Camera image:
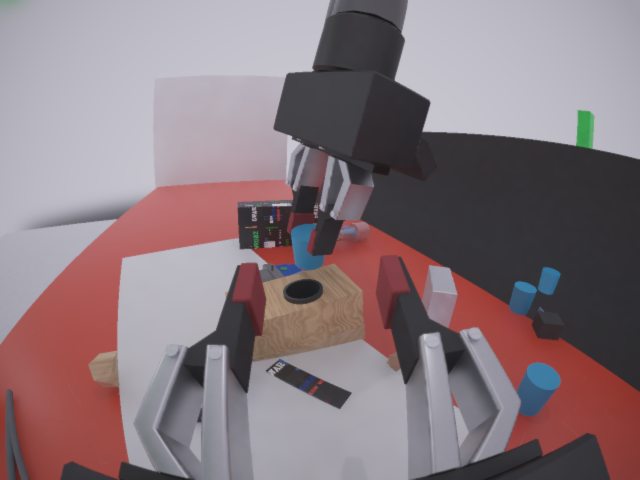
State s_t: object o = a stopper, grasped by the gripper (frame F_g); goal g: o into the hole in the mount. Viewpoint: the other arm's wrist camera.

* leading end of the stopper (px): (309, 261)
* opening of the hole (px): (302, 289)
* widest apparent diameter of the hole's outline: 35 px
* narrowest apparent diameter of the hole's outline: 18 px
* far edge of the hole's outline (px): (301, 280)
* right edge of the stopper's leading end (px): (323, 260)
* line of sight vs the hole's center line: 58.7°
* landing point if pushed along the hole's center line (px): (310, 270)

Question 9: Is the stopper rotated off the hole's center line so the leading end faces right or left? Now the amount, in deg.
left, 4.6°

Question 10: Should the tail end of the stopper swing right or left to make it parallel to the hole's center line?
left

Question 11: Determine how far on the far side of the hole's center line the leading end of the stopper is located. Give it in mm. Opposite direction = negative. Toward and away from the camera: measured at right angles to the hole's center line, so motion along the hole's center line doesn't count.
32

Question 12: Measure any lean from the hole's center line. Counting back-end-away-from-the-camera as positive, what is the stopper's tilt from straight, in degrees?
-9.8 degrees

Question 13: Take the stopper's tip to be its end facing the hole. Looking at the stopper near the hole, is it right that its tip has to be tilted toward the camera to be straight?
Yes
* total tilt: 10.8°
